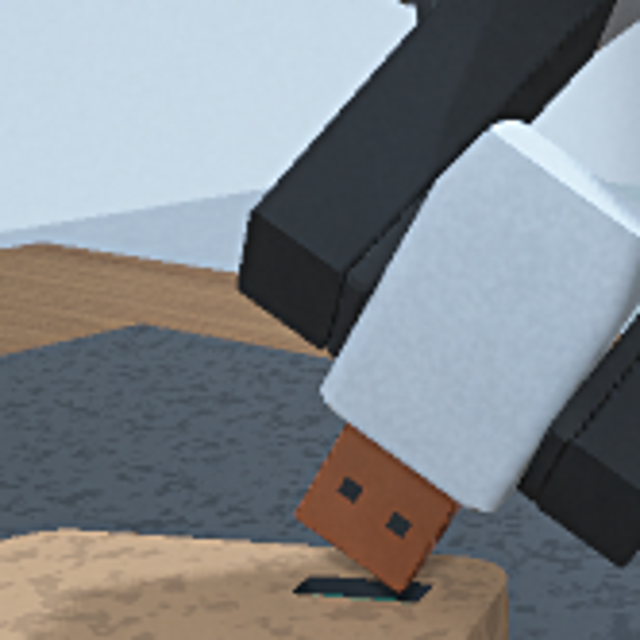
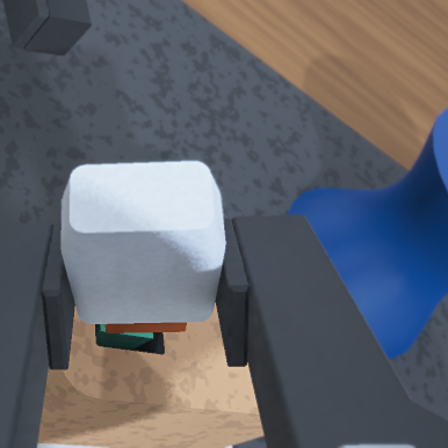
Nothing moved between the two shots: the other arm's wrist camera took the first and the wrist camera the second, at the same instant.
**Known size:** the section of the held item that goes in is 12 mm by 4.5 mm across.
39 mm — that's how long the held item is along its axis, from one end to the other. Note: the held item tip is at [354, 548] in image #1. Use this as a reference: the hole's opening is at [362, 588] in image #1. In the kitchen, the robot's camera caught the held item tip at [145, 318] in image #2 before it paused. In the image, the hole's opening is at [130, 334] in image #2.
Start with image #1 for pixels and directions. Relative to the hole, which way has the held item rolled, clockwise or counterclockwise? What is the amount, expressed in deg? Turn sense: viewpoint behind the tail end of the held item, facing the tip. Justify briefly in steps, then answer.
Across its tip, its midline runs from [301, 509] to [407, 586]
Matched to the hole, that would run from [300, 510] to [408, 585]
So it's rolled about 2° clockwise
=> 2° clockwise
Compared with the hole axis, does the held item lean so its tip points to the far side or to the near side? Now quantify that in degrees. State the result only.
14° to the far side
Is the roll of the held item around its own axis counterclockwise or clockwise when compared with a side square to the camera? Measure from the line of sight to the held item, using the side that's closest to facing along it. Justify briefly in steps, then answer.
Across its tip, its midline runs from [301, 509] to [407, 586]
Square to the camera, that would run from [298, 513] to [410, 582]
So it's rolled about 9° clockwise
=> Clockwise
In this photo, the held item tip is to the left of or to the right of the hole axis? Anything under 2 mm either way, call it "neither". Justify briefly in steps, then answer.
Tip at [354, 548], hole at [362, 588]
Gap along the axis ≈ 4.4 mm
Pushed straight in, it lands at [357, 593]
Its miss has a component of 5.3 px left
Scale that way ≈ 10.79 px/mm
Offset = 5.3 / 10.79 = 0.5 mm
=> neither
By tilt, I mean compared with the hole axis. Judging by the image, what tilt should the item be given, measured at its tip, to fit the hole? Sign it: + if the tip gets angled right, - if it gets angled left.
31°
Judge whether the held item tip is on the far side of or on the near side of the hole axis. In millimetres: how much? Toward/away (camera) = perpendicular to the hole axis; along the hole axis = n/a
1.0 mm to the near side
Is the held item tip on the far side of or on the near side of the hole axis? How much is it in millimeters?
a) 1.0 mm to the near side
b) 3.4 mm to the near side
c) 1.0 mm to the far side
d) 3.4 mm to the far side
a
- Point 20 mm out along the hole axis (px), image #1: [348, 375]
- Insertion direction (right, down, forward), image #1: [0.03, 0.91, 0.41]
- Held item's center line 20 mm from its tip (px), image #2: [143, 266]
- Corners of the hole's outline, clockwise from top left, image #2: [94, 313], [162, 324], [165, 355], [95, 346]
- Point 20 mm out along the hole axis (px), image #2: [207, 290]
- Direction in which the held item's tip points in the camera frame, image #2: [0.08, 0.55, 0.83]
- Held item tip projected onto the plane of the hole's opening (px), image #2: [130, 327]
